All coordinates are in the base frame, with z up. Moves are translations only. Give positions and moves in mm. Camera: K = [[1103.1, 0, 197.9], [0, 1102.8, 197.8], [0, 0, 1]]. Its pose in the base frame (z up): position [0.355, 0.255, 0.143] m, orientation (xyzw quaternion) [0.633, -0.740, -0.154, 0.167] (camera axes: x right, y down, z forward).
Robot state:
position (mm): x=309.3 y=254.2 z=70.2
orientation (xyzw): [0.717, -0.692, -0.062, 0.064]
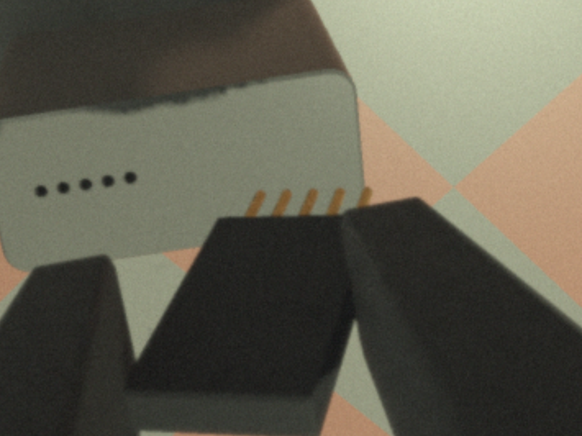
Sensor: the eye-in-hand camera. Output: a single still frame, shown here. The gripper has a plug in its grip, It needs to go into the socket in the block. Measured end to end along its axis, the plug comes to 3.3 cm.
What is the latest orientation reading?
[0.717, -0.692, -0.062, 0.064]
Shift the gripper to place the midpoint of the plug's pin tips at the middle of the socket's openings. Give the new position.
x=304.4 y=277.5 z=49.9
